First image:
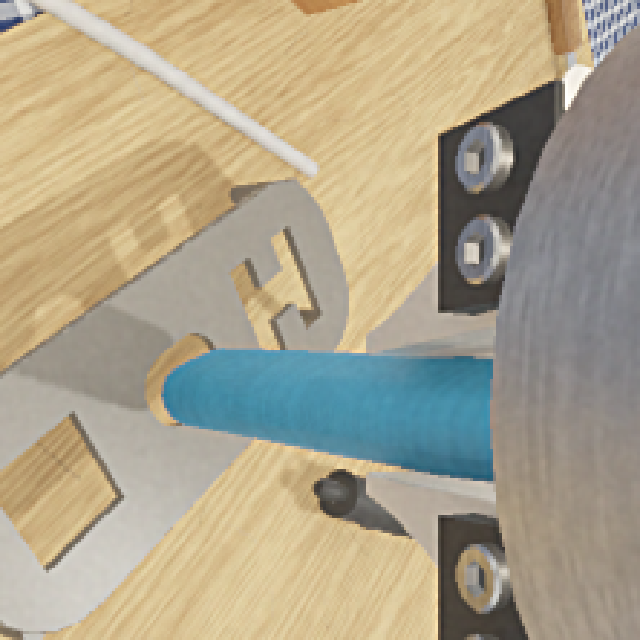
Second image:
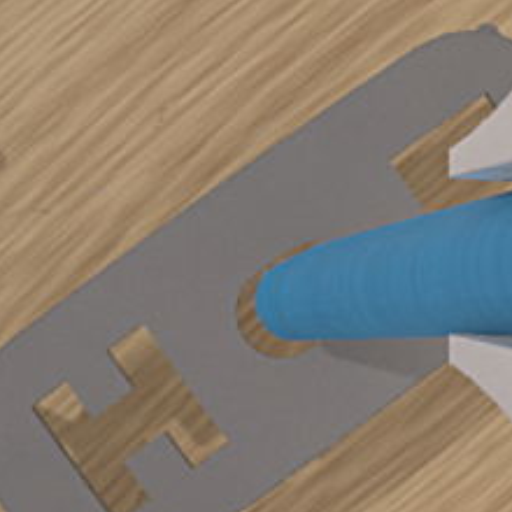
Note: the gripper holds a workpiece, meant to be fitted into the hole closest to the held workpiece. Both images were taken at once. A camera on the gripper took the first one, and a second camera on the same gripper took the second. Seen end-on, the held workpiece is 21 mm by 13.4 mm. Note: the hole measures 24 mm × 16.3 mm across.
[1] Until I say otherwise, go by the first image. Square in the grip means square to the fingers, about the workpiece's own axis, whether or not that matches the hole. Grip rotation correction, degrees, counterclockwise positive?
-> -25°
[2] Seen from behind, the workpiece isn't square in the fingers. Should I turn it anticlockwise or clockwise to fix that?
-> clockwise
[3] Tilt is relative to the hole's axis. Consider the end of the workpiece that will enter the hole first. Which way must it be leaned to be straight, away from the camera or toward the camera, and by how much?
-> Toward the camera, 19°
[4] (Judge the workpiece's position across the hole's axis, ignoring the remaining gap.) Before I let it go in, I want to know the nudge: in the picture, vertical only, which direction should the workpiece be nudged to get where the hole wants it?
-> Up
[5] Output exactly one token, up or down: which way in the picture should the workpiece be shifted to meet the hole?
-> up
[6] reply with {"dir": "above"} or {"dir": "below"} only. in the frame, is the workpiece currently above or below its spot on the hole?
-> {"dir": "below"}
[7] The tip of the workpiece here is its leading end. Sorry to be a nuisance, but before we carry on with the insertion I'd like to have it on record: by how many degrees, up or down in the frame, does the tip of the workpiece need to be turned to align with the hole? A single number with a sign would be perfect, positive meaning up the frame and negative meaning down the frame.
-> -2°
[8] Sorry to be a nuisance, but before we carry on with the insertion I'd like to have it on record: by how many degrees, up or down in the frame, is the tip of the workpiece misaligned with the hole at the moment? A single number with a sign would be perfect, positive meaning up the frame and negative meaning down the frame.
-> +2°
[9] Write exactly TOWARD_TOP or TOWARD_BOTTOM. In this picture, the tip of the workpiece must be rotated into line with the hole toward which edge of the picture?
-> TOWARD_BOTTOM
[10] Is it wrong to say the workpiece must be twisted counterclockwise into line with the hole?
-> No
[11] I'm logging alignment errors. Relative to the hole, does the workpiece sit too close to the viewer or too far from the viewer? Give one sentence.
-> It sits too close to the viewer.
